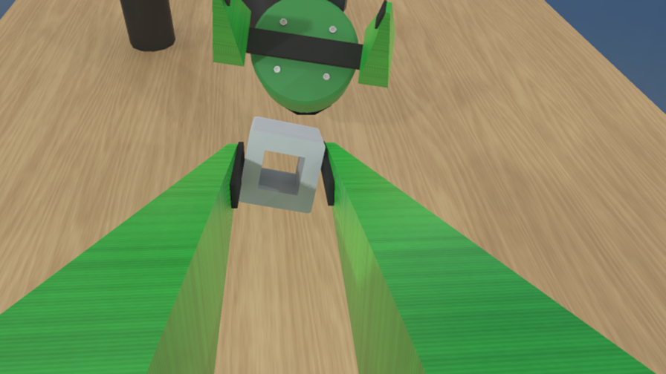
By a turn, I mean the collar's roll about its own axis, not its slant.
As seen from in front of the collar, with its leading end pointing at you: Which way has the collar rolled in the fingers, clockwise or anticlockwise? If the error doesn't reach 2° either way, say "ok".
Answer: anticlockwise
